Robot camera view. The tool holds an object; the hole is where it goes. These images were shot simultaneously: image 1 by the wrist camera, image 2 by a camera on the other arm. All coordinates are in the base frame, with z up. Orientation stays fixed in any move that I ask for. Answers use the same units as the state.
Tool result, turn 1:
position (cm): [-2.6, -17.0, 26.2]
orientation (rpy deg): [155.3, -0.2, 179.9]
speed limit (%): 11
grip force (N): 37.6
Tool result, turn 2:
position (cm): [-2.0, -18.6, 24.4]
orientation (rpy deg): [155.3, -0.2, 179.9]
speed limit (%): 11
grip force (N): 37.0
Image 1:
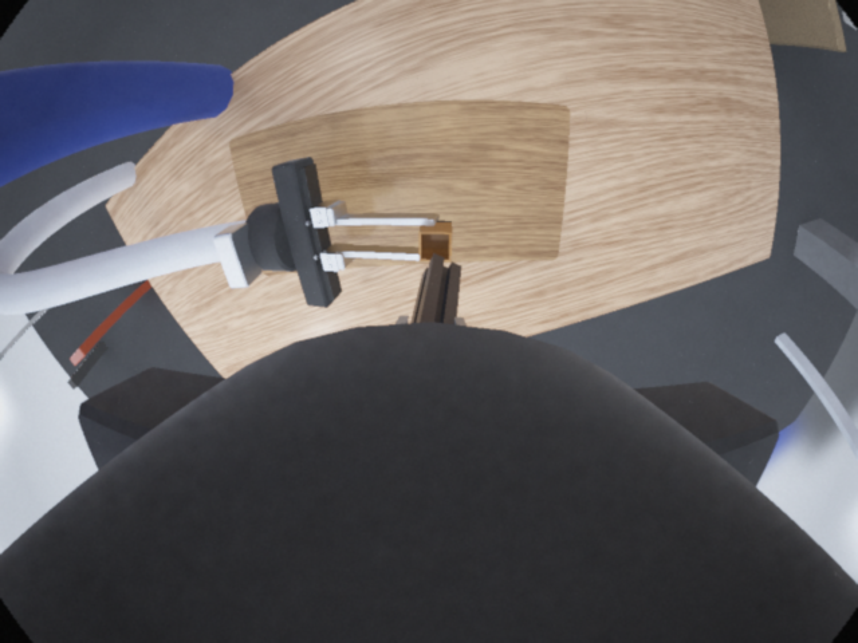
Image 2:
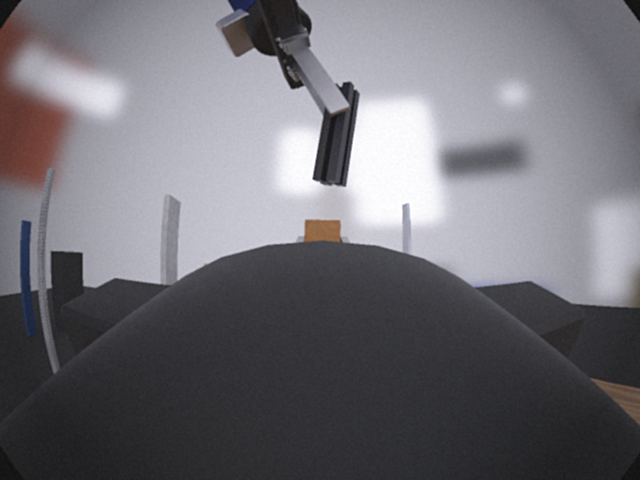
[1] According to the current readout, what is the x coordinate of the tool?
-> -2.0
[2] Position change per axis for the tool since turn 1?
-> [0.6, -1.6, -1.8]
